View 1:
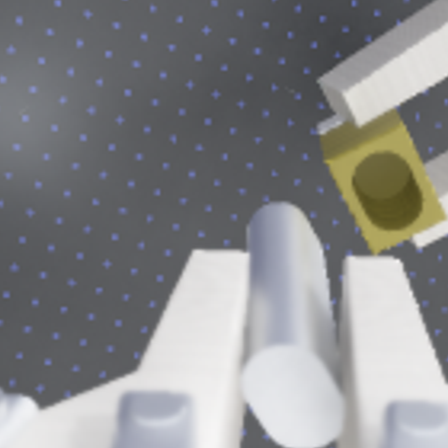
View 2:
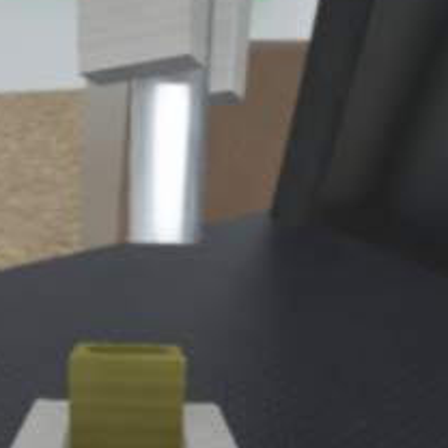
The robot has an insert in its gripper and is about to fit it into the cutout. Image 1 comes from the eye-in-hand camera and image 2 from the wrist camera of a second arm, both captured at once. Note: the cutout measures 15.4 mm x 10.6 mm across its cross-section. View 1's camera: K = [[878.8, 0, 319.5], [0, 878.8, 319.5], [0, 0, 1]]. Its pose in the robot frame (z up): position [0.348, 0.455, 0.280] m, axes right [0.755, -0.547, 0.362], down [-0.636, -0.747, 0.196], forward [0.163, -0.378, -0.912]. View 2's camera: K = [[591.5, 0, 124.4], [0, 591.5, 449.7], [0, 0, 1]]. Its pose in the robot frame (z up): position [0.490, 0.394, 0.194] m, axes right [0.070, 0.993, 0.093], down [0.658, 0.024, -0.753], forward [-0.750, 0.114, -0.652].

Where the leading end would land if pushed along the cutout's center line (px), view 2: (160, 338)
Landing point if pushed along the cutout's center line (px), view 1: (283, 203)
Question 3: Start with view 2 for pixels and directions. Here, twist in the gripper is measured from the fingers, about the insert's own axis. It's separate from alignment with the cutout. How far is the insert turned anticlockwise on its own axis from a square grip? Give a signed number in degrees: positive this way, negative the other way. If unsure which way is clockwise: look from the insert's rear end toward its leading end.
30
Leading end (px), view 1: (286, 243)
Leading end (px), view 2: (164, 243)
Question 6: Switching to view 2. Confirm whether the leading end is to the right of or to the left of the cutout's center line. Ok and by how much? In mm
Right, 6.3 mm
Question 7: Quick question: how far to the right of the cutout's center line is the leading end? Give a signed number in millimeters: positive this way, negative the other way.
6.3
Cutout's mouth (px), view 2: (127, 349)
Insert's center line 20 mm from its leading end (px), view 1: (289, 298)
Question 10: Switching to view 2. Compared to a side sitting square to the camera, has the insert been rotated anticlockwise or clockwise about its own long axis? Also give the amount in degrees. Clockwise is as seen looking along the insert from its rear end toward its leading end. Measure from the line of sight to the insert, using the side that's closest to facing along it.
Anticlockwise, 3°
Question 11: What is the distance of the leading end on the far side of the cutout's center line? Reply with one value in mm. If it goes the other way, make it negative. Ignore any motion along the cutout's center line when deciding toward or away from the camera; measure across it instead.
17.5
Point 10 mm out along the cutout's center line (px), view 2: (129, 293)
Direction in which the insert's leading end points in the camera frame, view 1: [-0.06, -0.45, 0.89]
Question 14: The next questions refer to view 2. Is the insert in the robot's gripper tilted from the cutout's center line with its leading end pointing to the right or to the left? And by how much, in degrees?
0°
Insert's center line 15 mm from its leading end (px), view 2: (167, 160)
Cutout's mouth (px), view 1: (388, 192)
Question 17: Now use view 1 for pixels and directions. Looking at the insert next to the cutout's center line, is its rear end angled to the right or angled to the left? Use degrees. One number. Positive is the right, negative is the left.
0
